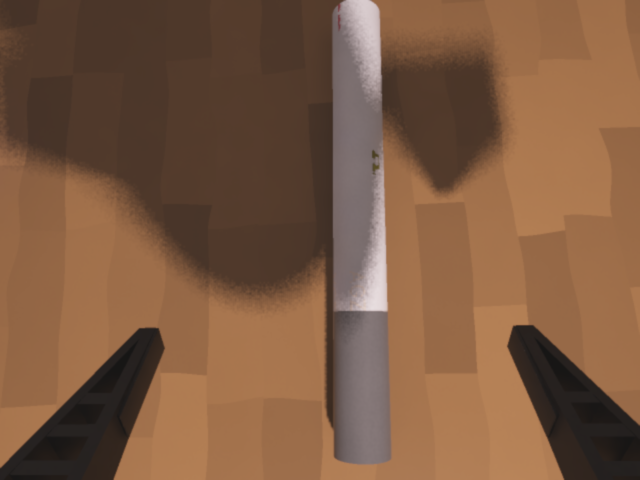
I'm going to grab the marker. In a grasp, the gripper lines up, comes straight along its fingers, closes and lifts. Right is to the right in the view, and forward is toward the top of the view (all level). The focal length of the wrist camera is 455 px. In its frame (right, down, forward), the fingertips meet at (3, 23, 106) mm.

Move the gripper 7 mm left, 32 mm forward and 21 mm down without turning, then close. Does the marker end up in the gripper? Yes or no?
No

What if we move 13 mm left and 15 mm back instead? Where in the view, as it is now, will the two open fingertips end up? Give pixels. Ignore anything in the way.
(103, 406) and (458, 405)

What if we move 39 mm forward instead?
(172, 180) and (496, 175)
